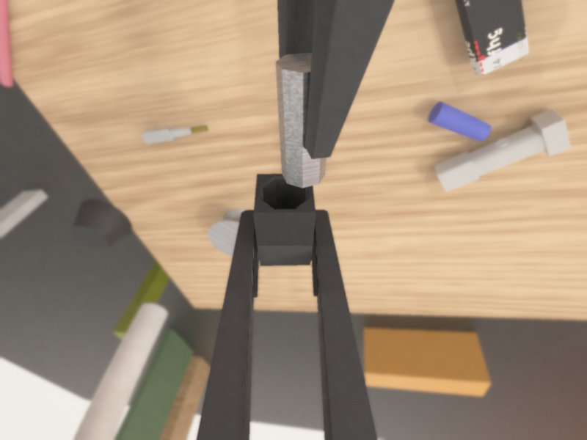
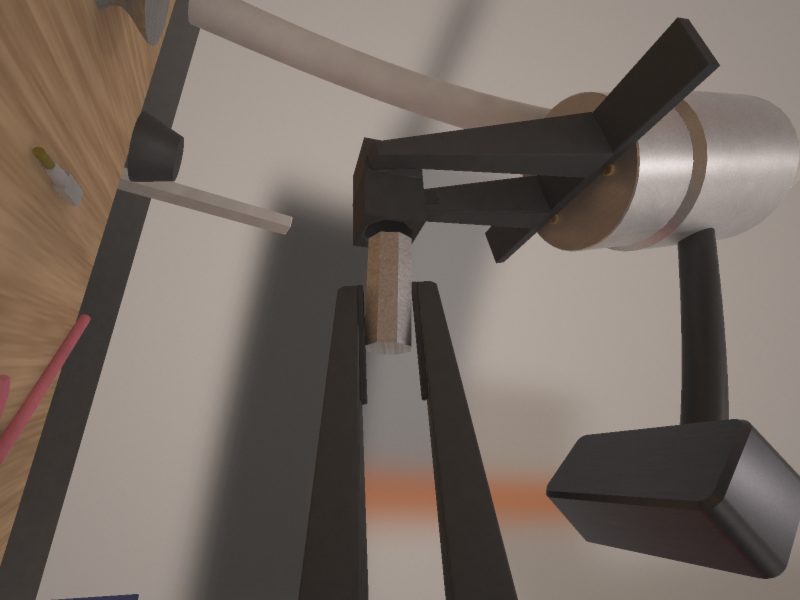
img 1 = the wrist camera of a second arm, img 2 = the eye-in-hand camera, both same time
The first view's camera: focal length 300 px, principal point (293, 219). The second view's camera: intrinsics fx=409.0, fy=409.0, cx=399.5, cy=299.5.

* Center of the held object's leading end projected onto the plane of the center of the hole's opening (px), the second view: (389, 224)
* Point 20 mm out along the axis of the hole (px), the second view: (390, 289)
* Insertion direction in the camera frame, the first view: [-0.01, 0.66, 0.75]
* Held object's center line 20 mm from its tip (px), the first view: (303, 115)

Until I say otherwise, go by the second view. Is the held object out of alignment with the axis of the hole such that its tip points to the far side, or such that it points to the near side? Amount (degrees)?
1° to the near side
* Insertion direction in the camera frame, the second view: [-0.04, -0.92, 0.39]
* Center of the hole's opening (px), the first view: (284, 191)
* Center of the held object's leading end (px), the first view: (303, 173)
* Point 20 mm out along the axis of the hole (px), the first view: (284, 141)
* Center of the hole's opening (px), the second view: (388, 234)
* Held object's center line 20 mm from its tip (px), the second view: (389, 302)
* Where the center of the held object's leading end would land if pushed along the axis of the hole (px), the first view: (302, 189)

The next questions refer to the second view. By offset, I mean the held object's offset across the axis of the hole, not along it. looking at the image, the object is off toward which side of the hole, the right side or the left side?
the right side
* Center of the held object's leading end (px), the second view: (390, 242)
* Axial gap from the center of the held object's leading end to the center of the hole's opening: 7 mm

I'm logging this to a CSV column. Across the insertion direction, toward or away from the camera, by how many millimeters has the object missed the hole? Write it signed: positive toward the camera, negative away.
6

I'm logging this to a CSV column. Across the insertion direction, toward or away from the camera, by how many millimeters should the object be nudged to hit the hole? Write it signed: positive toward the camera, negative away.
-6

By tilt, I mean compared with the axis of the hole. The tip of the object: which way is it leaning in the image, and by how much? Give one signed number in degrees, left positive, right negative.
-3°

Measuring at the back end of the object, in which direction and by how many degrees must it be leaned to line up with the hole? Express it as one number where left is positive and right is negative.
-3°

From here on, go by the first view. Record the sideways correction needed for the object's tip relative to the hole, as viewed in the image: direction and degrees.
Left, 2°

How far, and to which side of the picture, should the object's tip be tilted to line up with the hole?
2° to the left
